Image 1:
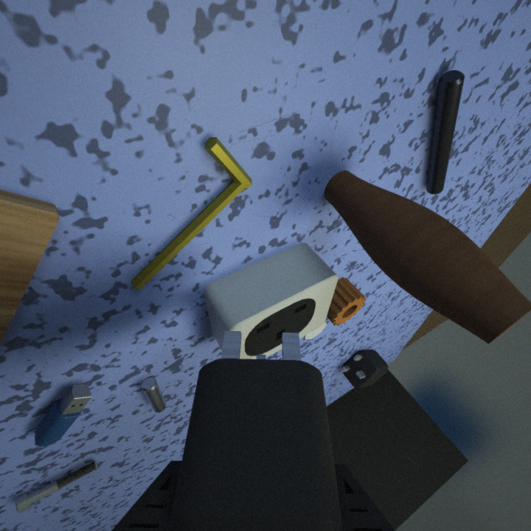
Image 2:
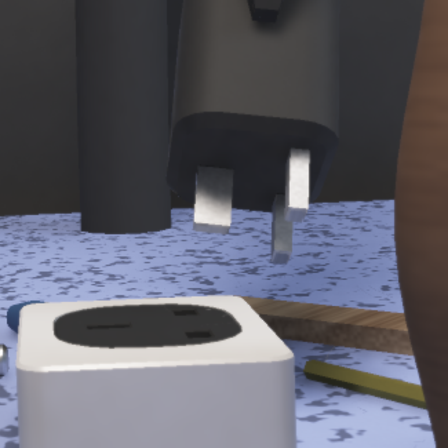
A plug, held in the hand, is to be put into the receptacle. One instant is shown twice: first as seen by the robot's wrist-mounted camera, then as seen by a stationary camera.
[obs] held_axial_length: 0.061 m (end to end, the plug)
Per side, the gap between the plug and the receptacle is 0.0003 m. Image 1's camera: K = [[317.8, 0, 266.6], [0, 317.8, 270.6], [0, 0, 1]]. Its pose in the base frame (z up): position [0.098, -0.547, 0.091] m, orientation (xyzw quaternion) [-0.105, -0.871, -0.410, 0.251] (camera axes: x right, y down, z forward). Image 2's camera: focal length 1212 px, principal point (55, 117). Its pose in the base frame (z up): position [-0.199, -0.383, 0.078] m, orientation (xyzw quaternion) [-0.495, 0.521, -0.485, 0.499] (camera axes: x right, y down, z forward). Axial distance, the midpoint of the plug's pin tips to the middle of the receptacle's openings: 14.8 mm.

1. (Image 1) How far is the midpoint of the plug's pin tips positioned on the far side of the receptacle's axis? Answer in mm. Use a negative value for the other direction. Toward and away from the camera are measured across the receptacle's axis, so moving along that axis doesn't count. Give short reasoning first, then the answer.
Image 1: tip at (261, 349), receptacle at (281, 328)
Image 2: tip at (245, 233), receptacle at (145, 324)
Let g be the gap along the axis, d the offset away from image 1's camera, and s the offset to the right in image 1
s ≈ -12.7 mm
In image 1 it looks 1.9 mm out along the axis: 0.92 g + 0.39 d + 0.02 s = 1.9
In image 2 it looks 22.8 mm across the axis (right is positive): -0.93 d + 0.38 s = 22.8
Solving: g = 14.9 mm, d = -29.7 mm
Answer: -29.7

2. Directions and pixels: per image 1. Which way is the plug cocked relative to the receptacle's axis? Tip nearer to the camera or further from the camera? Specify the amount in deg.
21° further

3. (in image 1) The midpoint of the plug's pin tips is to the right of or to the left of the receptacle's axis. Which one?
Left

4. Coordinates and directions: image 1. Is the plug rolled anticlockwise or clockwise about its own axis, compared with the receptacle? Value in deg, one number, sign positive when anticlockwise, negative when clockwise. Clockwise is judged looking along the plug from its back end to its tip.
-3

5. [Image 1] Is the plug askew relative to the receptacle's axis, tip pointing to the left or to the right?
Right

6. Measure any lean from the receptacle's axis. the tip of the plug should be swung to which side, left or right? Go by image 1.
left
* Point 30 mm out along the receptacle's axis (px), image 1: (316, 377)
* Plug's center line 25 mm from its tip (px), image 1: (259, 409)
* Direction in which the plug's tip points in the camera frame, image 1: [0.01, -0.65, 0.76]
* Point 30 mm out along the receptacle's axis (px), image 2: (139, 177)
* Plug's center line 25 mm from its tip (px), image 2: (249, 135)
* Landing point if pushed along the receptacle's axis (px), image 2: (247, 300)
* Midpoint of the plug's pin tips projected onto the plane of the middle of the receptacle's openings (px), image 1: (243, 321)

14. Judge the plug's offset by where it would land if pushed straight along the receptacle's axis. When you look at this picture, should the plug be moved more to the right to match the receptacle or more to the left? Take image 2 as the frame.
left
